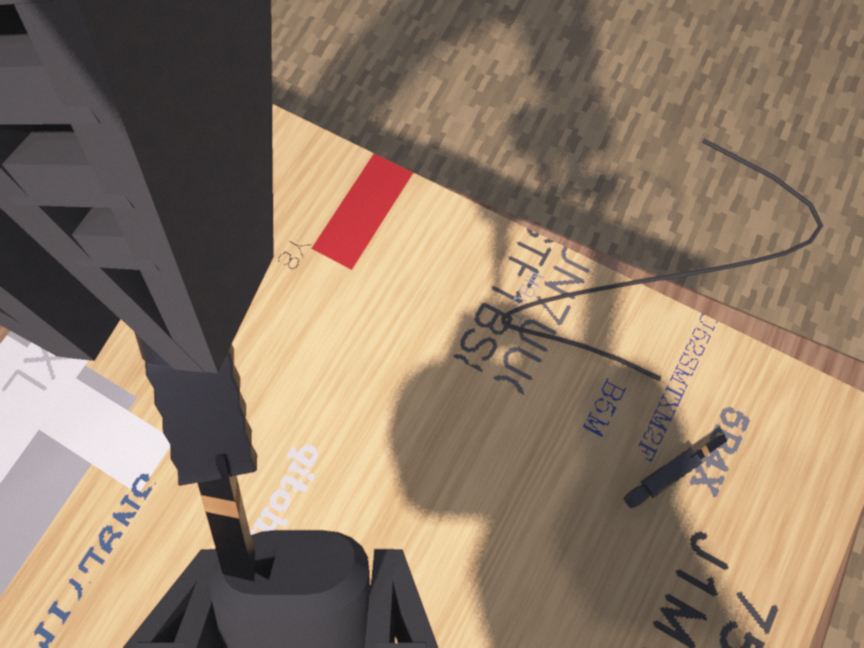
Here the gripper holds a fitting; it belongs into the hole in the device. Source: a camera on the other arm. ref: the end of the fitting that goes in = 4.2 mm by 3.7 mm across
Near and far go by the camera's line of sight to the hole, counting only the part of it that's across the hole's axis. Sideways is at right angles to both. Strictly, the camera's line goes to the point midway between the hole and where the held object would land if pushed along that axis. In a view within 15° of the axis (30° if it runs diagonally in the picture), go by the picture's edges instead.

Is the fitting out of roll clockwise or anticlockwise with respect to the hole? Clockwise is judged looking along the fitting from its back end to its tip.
anticlockwise
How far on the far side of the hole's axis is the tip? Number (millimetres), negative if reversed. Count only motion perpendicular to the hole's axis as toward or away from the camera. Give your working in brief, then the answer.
Tip at [244, 570], hole at [261, 563]
Gap along the axis ≈ 4.7 mm
Pushed straight in, it lands at [249, 599]
Its miss has a component of 31.5 px nearer to the camera
Scale that way ≈ 6.33 px/mm
Offset = 31.5 / 6.33 = 5.0 mm
Answer: -5.0
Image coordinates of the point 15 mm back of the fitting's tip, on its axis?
[218, 466]
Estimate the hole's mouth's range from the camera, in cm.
8.9 cm
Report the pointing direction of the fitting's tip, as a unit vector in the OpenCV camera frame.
[0.05, 0.89, 0.45]
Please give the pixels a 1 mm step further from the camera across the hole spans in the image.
6.0
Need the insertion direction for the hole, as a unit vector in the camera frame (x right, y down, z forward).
[0.00, 0.89, 0.45]
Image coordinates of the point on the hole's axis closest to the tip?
[257, 535]
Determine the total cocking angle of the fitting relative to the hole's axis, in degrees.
3 degrees
